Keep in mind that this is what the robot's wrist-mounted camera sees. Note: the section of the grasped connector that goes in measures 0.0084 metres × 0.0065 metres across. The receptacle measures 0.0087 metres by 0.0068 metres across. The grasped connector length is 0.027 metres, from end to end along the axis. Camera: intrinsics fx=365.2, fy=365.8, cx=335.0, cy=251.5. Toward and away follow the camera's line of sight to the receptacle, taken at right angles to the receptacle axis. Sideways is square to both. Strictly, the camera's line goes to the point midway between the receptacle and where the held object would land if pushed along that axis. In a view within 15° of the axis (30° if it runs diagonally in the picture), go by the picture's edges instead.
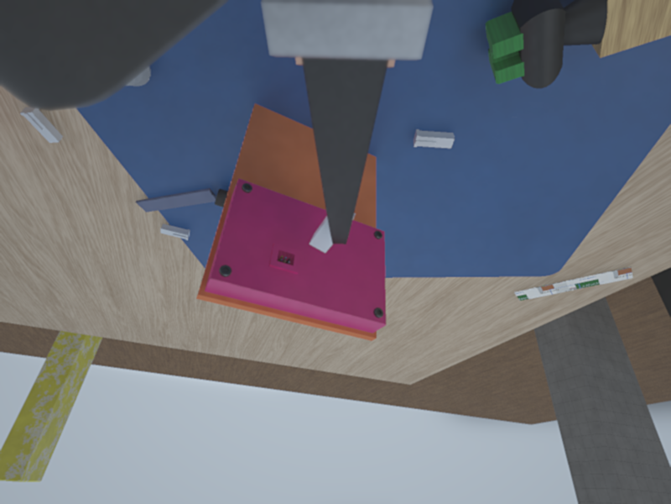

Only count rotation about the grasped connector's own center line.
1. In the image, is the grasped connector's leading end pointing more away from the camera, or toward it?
Away
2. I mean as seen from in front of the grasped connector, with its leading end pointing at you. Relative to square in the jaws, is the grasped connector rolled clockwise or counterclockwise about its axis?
Counterclockwise
